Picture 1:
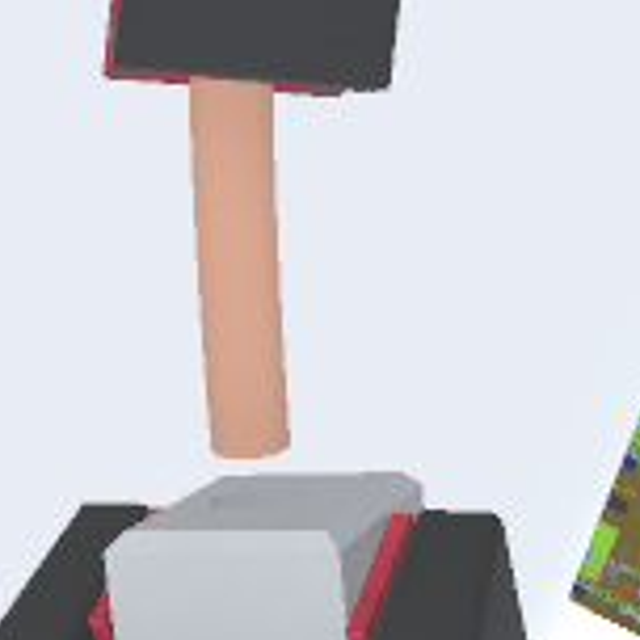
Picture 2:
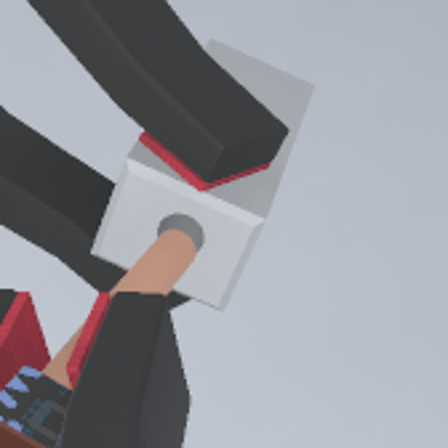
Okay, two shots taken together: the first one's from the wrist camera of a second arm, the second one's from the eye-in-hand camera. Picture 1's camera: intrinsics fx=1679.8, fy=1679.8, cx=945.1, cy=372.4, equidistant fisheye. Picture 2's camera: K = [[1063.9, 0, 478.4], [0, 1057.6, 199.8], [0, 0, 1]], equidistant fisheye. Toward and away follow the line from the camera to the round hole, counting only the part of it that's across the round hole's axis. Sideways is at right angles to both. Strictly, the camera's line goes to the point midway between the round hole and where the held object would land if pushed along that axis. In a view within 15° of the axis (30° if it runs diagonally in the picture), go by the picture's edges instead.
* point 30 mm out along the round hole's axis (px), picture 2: (138, 323)
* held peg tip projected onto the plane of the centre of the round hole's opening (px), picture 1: (255, 497)
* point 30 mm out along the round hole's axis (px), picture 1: (232, 175)
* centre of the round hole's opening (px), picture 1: (255, 498)

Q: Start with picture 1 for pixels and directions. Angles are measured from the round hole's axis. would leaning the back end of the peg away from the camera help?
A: yes
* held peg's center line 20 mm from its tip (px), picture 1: (236, 234)
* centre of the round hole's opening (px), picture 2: (180, 235)
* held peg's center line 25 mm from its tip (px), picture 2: (117, 319)
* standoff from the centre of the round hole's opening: 4.9 mm
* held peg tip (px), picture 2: (176, 248)
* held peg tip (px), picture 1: (250, 445)
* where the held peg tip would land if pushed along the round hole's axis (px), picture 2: (182, 235)
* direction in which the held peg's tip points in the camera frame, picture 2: [0.15, -0.42, 0.90]
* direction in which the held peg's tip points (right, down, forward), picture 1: [-0.05, 0.96, 0.29]

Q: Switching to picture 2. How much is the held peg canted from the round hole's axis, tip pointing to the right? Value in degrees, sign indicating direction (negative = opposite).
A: 8.4
